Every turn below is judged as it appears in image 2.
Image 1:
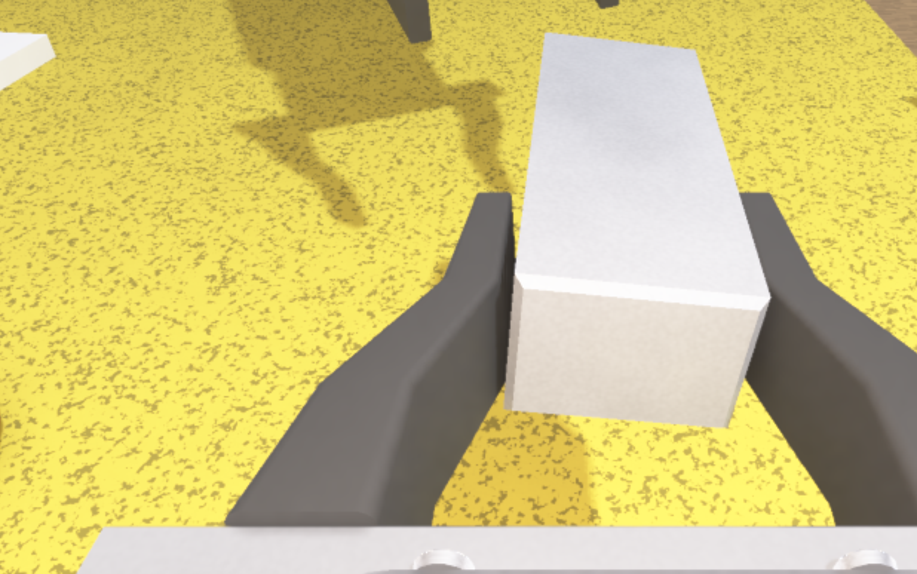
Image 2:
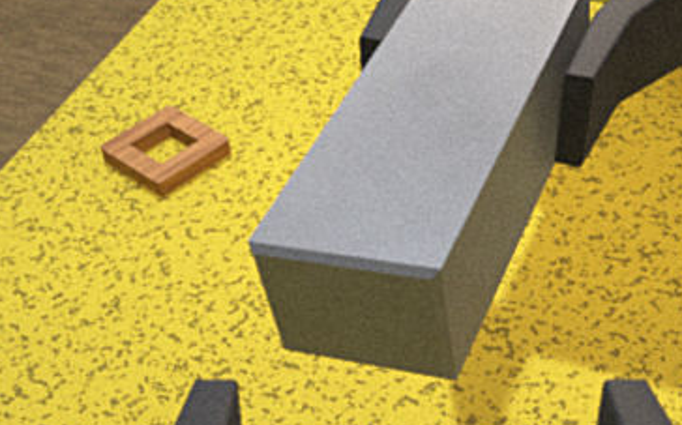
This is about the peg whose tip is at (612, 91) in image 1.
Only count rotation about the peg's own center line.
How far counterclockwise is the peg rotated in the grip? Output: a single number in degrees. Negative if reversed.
+7
